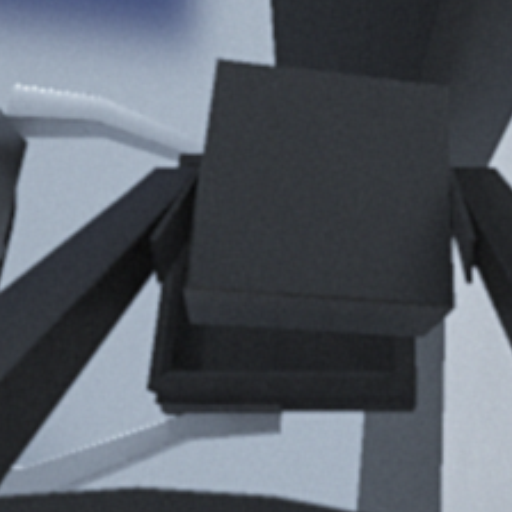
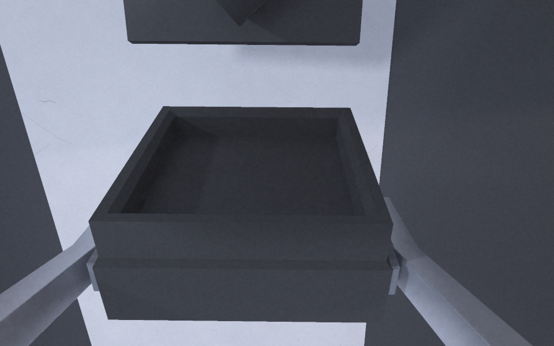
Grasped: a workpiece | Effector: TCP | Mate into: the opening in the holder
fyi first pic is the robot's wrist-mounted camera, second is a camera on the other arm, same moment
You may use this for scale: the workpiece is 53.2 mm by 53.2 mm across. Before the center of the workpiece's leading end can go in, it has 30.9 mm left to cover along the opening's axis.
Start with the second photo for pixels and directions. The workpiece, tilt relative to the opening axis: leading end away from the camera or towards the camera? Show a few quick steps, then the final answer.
Leading end at (252, 39)
10 mm back along its center line: (252, 2)
If it were straight, that would be at (251, 2)
The difference has a component of 1.1 px away from the camera
At about 0.59 px/mm, that's 1.1 / 0.59 = 1.9 mm
Its rear end leans asin(1.9 / 10) = 11° that way, so its leading end points towards the camera
Answer: Towards

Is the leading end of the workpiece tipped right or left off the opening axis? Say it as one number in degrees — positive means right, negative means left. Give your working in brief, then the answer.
Leading end at (252, 39)
10 mm back along its center line: (252, 2)
If it were straight, that would be at (251, 2)
The difference has a component of 0.5 px right
At about 3.58 px/mm, that's 0.5 / 3.58 = 0.1 mm
Its rear end leans asin(0.1 / 10) = 1° that way, so its leading end points left
Answer: -1

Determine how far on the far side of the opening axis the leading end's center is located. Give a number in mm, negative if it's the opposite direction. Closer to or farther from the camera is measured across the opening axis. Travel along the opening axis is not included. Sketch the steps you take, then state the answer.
The second photo: leading end at (252, 39), opening at (250, 150)
The first photo: leading end at (316, 223), opening at (287, 262)
Let g be the gap along the axis, d the offset away from the second photo's camera, and s the offset to the right in the second photo
s ≈ 1.6 mm
In the second photo it looks 32.2 mm out along the axis: 0.88 g + 0.47 d = 32.2
In the first photo it looks 9.6 mm across the axis (right is positive): 0.96 d - 0.28 s = 9.6
Solving: g = 31.0 mm, d = 10.5 mm
Answer: +10.5
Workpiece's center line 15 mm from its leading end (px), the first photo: (323, 198)
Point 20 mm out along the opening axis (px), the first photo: (278, 236)
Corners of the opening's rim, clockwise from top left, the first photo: (193, 168), (392, 168), (394, 370), (168, 370)
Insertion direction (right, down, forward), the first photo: [0.00, 0.43, 0.90]
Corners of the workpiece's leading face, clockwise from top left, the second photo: (132, 43), (184, 35), (333, 36), (355, 45)
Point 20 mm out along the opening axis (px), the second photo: (248, 88)
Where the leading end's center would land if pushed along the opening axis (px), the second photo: (255, 135)
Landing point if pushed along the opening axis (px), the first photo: (324, 265)

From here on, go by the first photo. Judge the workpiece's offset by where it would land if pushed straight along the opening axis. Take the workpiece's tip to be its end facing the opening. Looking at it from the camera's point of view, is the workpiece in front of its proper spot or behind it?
front

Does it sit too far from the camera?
No.
